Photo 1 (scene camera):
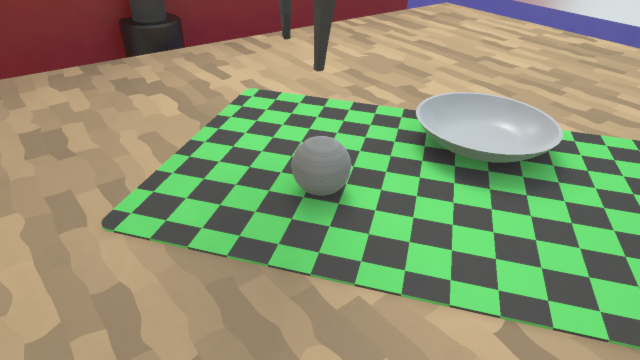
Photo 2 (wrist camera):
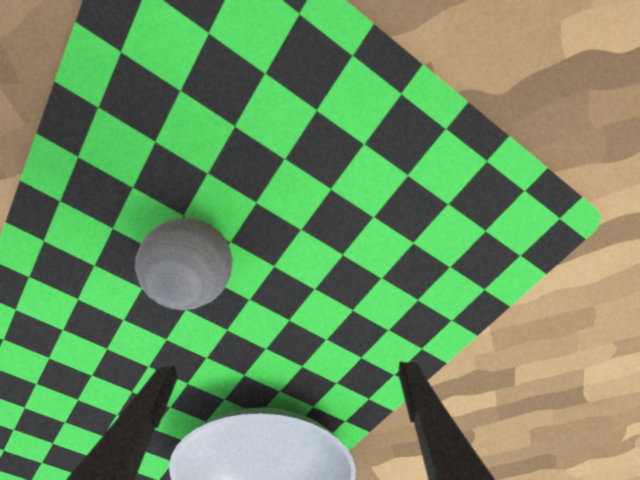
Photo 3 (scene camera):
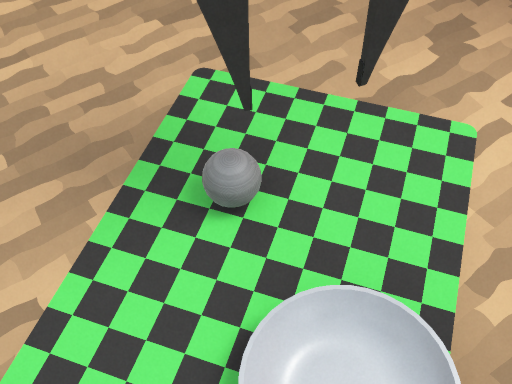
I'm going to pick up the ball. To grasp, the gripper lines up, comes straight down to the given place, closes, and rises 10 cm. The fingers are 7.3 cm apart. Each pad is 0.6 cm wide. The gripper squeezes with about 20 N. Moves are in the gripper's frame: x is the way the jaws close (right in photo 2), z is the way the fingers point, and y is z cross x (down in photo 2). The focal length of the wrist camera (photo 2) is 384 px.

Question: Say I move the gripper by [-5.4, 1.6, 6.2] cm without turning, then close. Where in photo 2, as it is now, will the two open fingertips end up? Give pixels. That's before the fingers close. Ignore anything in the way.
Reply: [112, 299] and [261, 296]

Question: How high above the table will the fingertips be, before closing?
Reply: 2.7 cm

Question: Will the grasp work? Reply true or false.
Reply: false
